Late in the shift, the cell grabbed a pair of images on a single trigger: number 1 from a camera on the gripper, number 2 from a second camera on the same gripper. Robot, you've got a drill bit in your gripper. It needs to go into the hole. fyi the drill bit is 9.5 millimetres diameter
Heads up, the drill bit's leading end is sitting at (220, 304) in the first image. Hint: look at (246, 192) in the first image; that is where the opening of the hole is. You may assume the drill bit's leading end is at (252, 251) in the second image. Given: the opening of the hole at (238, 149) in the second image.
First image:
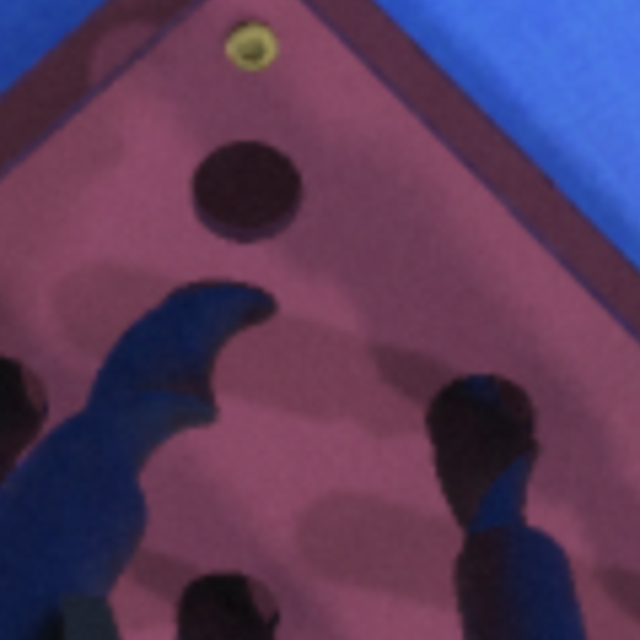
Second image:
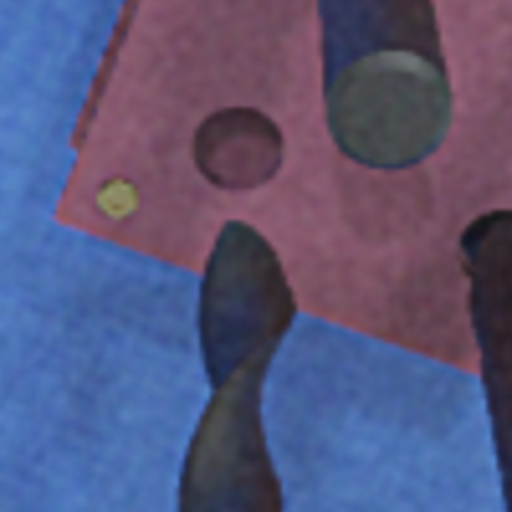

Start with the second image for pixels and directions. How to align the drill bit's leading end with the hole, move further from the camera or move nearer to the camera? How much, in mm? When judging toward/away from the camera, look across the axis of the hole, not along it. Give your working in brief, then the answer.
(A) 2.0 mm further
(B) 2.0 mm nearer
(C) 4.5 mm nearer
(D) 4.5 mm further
The second image: leading end at (252, 251), hole at (238, 149)
The first image: leading end at (220, 304), hole at (246, 192)
Let g be the gap along the axis, d the offset away from the second image's camera, and s the offset to the right in the second image
s ≈ 1.6 mm
In the second image it looks 9.8 mm out along the axis: 0.42 g + 0.91 d - 0.01 s = 9.8
In the first image it looks 8.8 mm out along the axis: 0.44 g - 0.43 d + 0.79 s = 8.8
Solving: g = 19.1 mm, d = 2.0 mm
Answer: B
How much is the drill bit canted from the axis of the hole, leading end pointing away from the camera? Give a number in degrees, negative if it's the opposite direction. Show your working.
If it were straight, the drill bit would be seen about 27° from end-on
It's seen about 44° from end-on
Its back end leans 44 - 27 = 17° further from the camera, so its leading end points nearer to the camera
Answer: -17
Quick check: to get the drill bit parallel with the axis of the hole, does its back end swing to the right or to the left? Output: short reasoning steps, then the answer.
Leading end at (252, 251)
30 mm back along its center line: (231, 487)
If it were straight, that would be at (250, 414)
The difference has a component of 16.9 px to the left
At about 11.57 px/mm, that's 16.9 / 11.57 = 1.5 mm
Its back end leans asin(1.5 / 30) = 3° that way, so its leading end points to the right
Answer: Right
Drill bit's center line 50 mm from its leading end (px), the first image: (46, 551)
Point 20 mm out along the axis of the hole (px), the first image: (252, 302)
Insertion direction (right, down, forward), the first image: [0.08, -0.40, 0.91]
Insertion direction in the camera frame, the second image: [0.02, -0.53, 0.85]
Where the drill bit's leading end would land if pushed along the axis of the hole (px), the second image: (253, 167)
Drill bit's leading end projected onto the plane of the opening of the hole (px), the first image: (217, 198)
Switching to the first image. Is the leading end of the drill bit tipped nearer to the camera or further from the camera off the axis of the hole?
Further
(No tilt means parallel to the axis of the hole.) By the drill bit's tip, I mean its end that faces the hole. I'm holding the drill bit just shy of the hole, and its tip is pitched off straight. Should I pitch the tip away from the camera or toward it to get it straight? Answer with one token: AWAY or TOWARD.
TOWARD
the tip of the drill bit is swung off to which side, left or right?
right
